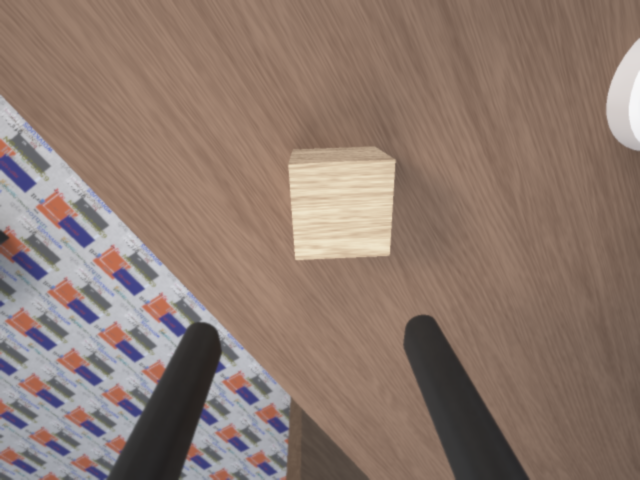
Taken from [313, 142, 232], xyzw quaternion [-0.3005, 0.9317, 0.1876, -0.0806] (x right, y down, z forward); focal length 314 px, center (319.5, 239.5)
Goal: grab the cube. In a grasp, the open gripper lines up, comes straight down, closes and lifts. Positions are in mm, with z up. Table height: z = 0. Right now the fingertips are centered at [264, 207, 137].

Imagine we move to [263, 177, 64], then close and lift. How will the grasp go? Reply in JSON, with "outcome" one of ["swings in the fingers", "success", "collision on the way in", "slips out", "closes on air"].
{"outcome": "closes on air"}

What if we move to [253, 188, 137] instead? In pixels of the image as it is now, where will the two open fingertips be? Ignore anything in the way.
[273, 319] and [457, 313]

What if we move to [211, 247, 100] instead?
[286, 381] and [406, 377]
